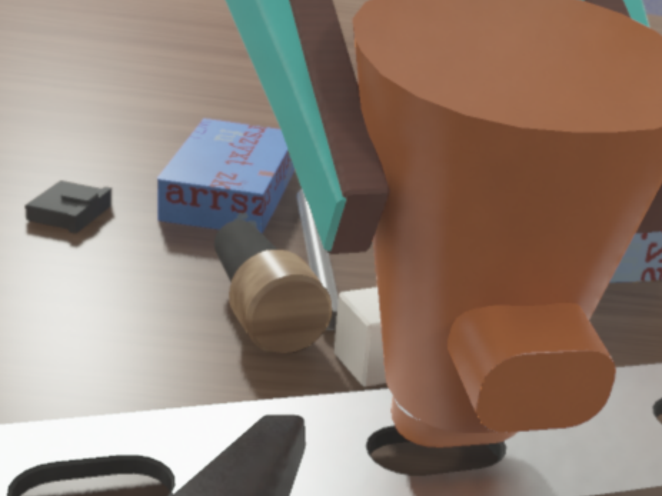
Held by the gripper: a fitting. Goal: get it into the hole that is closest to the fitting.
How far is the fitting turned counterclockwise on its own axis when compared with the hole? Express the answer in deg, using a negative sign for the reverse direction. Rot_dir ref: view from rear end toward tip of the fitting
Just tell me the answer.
-5
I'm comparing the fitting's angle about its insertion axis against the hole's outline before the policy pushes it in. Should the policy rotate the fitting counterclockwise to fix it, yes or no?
Yes.
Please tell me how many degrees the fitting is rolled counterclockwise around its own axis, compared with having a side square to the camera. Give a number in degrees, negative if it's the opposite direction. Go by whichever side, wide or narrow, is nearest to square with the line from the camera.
23
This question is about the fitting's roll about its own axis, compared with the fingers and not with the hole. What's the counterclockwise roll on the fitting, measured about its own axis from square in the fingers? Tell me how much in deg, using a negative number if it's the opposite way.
-5
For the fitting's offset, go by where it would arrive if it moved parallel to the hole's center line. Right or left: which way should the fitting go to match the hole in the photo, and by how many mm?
Left, 3.0 mm
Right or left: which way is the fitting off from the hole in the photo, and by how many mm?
Right, 3.0 mm
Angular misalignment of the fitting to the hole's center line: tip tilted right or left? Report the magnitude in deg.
2 deg left
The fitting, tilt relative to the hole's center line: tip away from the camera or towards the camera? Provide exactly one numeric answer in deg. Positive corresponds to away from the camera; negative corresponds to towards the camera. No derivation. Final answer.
7
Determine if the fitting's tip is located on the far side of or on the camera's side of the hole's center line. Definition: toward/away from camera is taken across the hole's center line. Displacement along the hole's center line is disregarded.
far side
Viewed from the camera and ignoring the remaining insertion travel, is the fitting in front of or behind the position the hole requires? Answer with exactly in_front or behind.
behind
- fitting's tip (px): (457, 419)
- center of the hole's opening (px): (436, 446)
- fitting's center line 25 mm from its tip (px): (479, 308)
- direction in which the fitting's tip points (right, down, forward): [-0.15, 0.76, 0.63]
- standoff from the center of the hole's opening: 5.4 mm
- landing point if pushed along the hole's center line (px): (453, 443)
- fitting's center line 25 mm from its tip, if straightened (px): (475, 298)
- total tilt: 7 deg
